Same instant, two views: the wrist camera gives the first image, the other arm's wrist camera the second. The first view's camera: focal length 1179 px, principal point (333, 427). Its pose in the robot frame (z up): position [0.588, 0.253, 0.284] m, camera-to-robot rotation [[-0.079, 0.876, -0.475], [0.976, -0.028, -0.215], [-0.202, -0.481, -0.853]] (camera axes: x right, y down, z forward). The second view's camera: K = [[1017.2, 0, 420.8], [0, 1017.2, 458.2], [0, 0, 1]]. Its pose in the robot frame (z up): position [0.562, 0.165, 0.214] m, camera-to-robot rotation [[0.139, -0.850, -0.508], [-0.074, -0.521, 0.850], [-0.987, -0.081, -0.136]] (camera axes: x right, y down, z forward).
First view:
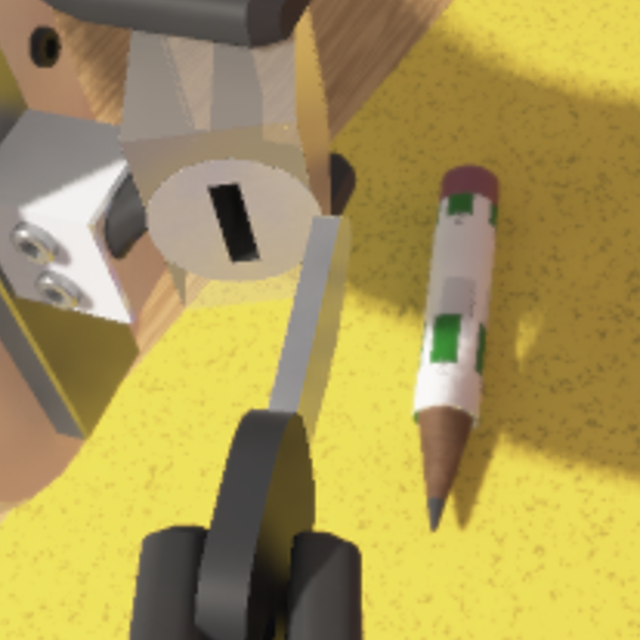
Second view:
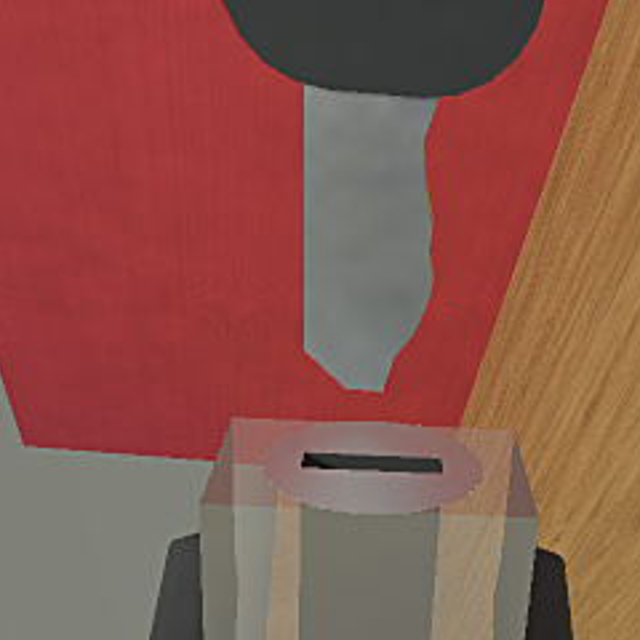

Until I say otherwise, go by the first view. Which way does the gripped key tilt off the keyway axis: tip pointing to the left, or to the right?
right

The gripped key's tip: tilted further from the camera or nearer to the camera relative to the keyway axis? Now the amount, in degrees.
nearer, 2 degrees

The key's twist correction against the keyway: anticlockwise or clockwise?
The twist correction is anticlockwise.

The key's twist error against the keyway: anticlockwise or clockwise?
The twist error is clockwise.

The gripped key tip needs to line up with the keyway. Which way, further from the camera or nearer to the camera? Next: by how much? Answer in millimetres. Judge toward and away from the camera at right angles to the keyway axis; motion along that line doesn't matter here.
further, 2.3 mm

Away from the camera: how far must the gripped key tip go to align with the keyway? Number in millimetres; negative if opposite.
2.3
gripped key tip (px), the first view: (337, 227)
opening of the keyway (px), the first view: (234, 224)
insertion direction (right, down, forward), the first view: [-0.03, -0.83, 0.56]
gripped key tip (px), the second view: (365, 382)
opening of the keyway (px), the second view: (372, 463)
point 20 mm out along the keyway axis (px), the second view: (385, 160)
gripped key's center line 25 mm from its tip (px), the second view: (380, 30)
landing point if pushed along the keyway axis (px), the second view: (363, 414)
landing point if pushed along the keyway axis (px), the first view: (337, 205)
